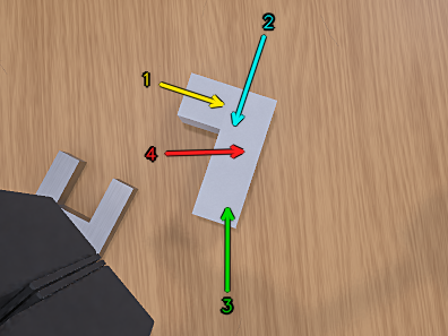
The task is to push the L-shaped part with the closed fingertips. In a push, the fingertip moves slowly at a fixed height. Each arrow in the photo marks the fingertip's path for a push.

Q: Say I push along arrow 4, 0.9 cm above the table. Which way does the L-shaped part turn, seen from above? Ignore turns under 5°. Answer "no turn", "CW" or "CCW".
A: CCW
